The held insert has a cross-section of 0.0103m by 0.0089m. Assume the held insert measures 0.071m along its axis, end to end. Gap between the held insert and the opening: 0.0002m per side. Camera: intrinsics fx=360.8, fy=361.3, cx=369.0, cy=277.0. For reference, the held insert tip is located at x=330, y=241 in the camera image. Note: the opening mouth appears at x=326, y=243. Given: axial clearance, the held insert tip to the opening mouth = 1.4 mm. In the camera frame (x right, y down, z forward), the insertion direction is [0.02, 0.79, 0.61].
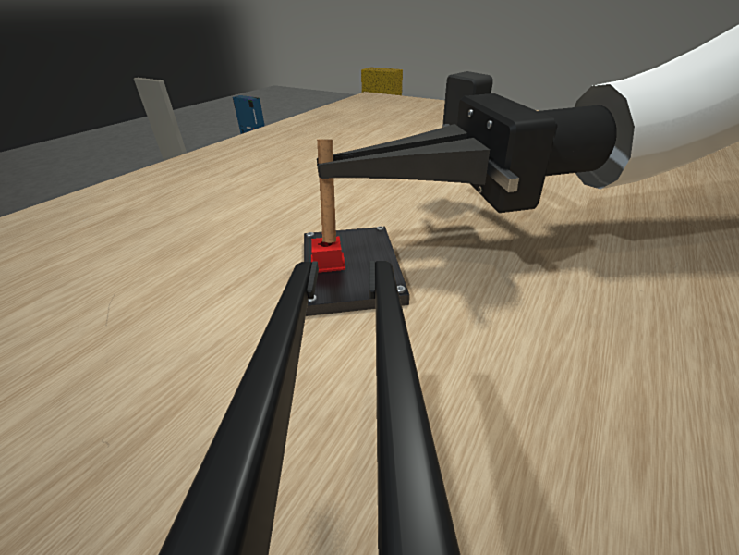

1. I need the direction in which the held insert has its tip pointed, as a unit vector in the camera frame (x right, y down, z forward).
[0.01, 0.93, 0.36]

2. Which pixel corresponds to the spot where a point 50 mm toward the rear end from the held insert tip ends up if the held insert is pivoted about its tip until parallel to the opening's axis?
x=324, y=176

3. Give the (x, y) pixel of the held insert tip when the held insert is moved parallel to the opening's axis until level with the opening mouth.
x=330, y=242

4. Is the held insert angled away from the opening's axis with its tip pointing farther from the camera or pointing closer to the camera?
Closer

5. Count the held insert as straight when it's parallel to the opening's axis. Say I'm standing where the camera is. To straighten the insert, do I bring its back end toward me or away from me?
Toward

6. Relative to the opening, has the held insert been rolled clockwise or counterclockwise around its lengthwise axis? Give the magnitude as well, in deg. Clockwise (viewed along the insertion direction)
Hard to tell from this view: probably between 8.0 degrees clockwise and 24.0 degrees counterclockwise. I'd look again from closer, or from another side.

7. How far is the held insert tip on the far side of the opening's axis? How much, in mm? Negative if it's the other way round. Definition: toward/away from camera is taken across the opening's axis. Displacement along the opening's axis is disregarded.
0.9

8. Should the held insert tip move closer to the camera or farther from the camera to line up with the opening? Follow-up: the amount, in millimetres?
Closer, 0.9 mm

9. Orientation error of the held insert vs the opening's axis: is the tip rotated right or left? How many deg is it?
Left, 2.9 degrees

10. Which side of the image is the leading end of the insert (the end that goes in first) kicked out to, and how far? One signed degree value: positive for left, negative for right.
2.9°

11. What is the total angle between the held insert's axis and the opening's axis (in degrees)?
16.3 degrees
